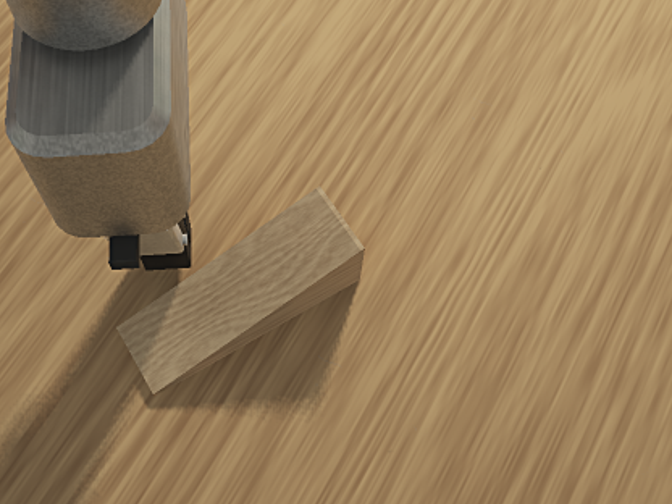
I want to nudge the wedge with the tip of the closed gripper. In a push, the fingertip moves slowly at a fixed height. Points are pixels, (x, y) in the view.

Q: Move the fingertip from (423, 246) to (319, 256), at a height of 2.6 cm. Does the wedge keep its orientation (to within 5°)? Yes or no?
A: Yes
